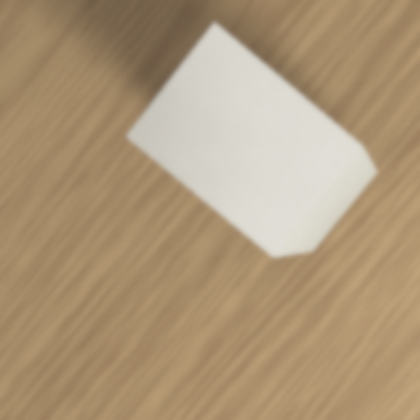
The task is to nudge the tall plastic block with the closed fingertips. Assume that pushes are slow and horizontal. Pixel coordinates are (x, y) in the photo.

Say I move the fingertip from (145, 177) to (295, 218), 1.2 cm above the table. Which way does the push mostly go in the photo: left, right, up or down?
right

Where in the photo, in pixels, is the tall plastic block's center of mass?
(272, 157)

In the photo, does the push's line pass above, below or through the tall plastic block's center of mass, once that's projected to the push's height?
Below it

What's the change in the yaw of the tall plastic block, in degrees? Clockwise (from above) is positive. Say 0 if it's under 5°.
-16
